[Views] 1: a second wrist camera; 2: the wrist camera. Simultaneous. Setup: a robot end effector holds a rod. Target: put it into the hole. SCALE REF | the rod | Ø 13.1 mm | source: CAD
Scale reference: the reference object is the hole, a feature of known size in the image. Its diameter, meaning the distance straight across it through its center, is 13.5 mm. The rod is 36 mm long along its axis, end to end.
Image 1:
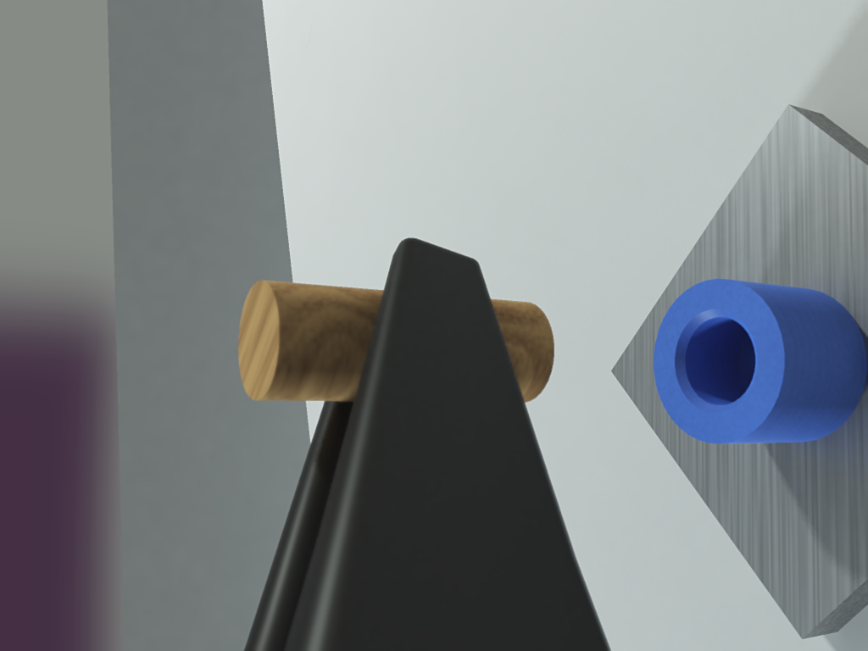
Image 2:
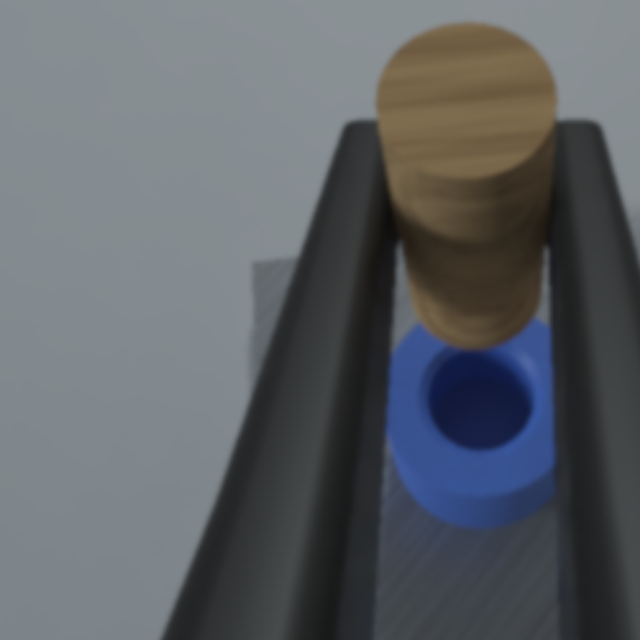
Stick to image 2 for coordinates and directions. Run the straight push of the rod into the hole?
Yes. It's lined up and straight, so push it straight in.
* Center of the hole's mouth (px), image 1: [713, 360]
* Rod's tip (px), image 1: [522, 352]
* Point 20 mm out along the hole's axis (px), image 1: [614, 356]
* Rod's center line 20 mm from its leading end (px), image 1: [386, 346]
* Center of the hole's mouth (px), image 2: [480, 395]
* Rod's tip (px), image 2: [476, 286]
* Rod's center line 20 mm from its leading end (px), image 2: [471, 195]
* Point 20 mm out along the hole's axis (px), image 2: [478, 341]
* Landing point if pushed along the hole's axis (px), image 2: [481, 396]
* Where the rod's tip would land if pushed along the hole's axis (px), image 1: [714, 361]
